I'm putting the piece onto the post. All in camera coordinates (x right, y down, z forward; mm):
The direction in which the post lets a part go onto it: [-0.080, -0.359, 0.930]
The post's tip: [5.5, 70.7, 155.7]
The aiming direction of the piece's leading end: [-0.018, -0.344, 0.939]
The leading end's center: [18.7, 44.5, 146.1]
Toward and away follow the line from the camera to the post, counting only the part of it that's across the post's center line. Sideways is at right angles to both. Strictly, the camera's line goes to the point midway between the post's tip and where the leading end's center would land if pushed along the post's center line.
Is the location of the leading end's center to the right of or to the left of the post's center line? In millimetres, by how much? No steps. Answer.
Right, 18.5 mm
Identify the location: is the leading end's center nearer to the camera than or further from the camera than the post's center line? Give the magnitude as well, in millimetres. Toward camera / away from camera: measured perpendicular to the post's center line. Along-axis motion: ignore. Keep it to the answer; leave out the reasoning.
Nearer, 24.7 mm
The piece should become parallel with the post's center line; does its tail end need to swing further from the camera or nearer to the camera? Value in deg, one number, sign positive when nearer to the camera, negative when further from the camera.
-2
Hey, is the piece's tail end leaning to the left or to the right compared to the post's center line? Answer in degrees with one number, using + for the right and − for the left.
-3
